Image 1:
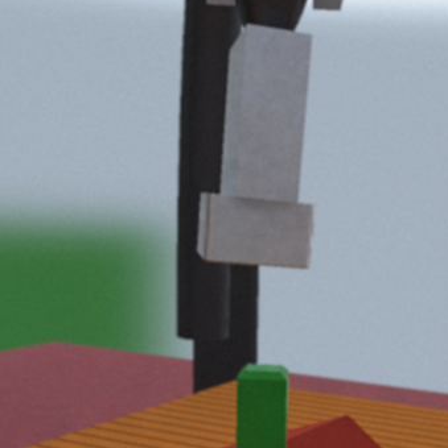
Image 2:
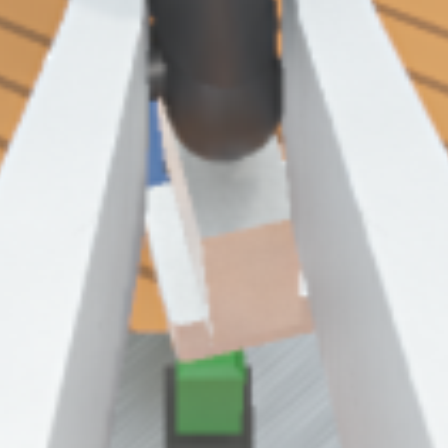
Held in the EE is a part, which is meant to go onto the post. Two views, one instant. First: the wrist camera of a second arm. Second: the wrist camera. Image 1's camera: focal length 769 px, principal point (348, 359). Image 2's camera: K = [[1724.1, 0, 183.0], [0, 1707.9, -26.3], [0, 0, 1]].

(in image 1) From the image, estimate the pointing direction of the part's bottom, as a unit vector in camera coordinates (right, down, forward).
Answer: [-0.10, 0.98, 0.20]
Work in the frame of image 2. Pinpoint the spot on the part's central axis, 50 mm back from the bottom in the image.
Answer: (218, 79)
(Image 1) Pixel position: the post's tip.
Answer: (263, 367)
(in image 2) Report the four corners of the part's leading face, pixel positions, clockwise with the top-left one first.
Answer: (145, 232), (287, 199), (326, 330), (177, 365)
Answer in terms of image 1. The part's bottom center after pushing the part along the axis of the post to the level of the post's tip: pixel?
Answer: (249, 367)
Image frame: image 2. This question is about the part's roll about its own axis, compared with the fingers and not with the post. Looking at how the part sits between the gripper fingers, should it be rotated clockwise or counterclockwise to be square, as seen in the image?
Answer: Clockwise
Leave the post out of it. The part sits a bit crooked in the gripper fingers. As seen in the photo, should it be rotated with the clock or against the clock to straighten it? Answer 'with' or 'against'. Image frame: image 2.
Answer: with
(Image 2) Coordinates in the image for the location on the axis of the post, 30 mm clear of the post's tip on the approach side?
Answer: (213, 251)
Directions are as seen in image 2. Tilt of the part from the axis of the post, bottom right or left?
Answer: right
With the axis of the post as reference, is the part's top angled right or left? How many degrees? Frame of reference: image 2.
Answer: left, 3°
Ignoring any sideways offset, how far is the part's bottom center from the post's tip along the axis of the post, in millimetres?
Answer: 21 mm
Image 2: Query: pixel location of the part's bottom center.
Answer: (234, 280)
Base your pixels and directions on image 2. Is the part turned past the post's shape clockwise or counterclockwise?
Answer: counterclockwise
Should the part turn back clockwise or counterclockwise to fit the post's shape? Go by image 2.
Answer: clockwise
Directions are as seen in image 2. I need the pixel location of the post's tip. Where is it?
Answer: (210, 342)
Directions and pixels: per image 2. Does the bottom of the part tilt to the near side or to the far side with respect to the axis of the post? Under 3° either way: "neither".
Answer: neither
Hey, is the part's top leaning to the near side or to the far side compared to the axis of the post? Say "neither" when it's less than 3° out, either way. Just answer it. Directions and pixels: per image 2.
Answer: neither
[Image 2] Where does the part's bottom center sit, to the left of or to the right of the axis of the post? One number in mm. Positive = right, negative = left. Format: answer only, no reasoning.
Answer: +3
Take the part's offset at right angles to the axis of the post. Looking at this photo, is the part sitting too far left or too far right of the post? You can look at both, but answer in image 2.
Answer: It's sitting too far right.
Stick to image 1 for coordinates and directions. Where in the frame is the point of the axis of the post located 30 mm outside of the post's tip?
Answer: (267, 215)
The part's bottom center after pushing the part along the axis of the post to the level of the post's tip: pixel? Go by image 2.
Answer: (230, 342)
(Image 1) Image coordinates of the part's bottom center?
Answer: (251, 260)
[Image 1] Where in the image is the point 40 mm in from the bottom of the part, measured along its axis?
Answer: (267, 43)
